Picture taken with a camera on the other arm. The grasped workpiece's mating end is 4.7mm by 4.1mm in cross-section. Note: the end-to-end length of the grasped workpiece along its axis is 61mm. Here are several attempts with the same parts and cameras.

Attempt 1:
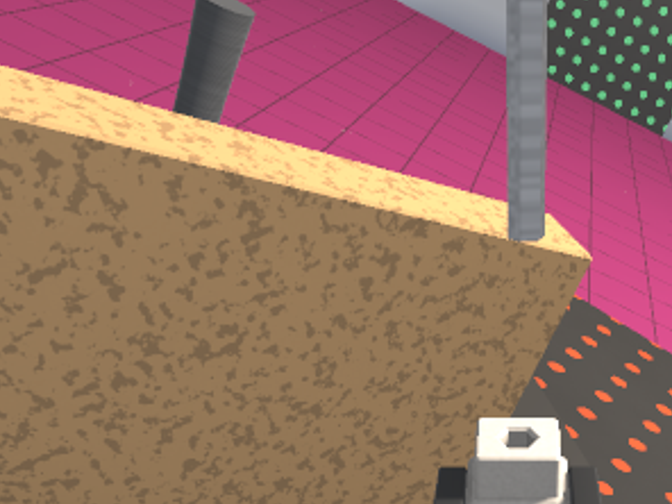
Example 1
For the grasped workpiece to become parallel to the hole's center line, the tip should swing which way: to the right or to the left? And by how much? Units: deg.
0°

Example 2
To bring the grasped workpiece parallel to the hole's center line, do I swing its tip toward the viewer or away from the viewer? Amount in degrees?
away, 10°

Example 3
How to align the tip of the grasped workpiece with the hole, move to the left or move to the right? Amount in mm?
left, 1 mm
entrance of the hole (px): [517, 437]
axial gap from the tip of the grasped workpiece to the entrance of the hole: 29 mm

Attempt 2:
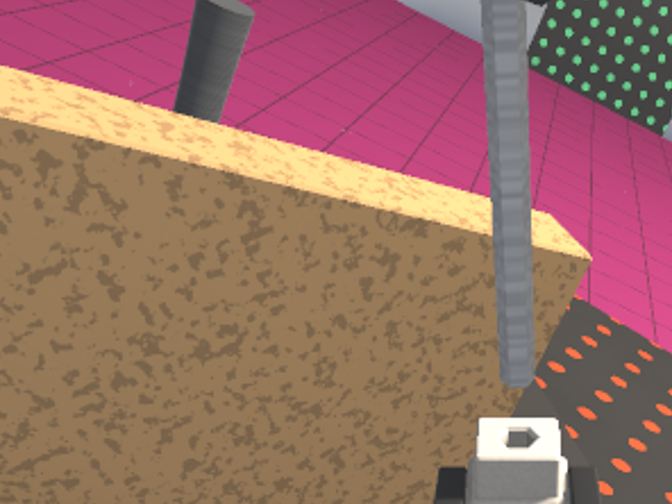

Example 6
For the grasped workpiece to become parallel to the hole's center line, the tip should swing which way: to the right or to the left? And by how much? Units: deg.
left, 2°

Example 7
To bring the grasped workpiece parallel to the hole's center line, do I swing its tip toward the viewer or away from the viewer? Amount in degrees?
toward, 3°

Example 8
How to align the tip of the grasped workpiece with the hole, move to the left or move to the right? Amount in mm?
0 mm
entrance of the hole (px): [517, 437]
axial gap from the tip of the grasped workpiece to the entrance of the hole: 10 mm

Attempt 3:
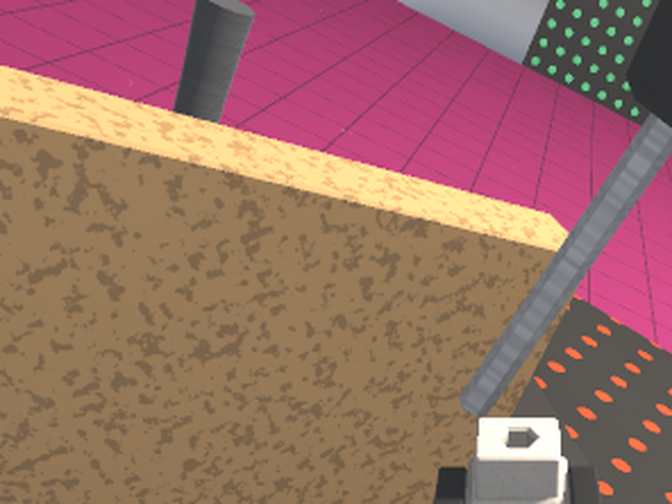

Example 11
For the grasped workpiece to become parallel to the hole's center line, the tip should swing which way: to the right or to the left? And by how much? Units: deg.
right, 32°

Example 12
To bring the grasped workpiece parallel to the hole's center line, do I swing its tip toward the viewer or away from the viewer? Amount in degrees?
toward, 1°

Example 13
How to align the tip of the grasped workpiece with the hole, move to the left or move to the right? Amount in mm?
right, 6 mm
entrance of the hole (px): [517, 437]
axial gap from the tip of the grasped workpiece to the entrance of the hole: 3 mm
